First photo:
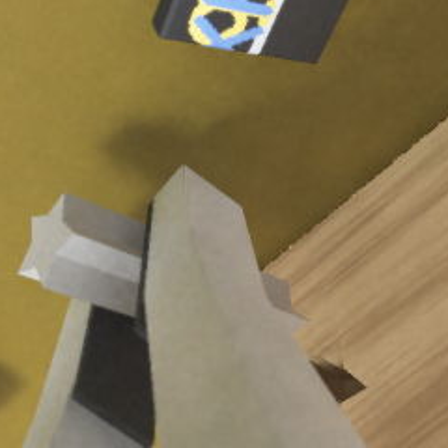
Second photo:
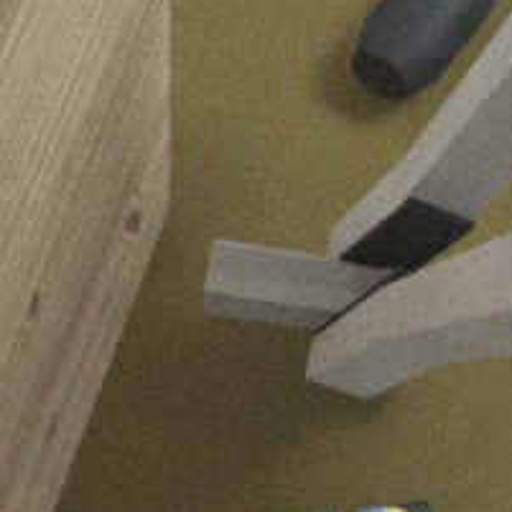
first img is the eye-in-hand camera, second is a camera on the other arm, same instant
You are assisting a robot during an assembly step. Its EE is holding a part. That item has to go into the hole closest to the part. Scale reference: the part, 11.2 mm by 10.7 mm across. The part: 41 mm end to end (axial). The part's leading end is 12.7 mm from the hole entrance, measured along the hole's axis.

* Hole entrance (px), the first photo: (322, 383)
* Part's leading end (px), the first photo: (277, 322)
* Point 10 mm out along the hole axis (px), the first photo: (285, 364)
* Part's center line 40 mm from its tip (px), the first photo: (55, 243)
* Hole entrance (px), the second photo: (133, 221)
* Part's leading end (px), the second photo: (208, 273)
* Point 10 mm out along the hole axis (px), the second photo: (197, 239)
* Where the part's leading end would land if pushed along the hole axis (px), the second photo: (128, 250)
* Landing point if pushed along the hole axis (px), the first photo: (323, 349)
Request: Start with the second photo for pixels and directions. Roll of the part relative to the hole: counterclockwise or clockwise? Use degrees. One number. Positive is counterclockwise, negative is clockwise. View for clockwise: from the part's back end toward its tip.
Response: 2
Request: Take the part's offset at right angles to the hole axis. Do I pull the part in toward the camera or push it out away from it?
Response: Pull it in toward the camera, 2.3 mm.
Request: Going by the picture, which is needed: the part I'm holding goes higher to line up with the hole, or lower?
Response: higher
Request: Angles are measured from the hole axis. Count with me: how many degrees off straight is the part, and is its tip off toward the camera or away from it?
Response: 3 degrees, toward the camera.
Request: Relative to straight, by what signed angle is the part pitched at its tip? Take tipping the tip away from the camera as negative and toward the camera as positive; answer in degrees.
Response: +3°
